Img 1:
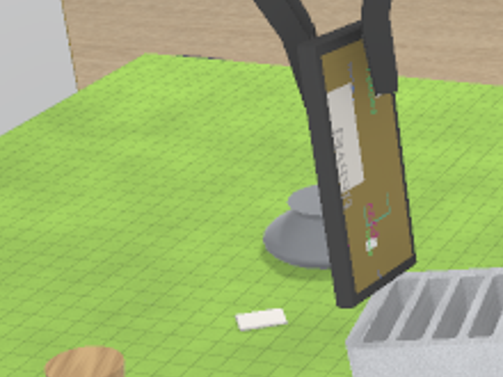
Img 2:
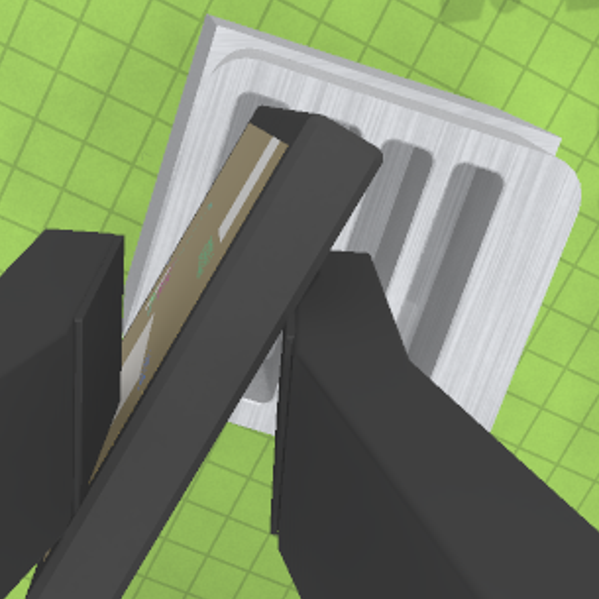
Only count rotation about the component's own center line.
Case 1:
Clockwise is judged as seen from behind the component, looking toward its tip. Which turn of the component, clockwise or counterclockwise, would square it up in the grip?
counterclockwise
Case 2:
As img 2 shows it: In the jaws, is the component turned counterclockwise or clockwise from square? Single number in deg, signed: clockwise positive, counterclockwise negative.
26
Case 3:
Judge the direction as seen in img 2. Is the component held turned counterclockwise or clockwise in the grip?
clockwise
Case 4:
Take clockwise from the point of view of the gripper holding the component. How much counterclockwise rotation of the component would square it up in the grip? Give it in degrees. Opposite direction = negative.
26
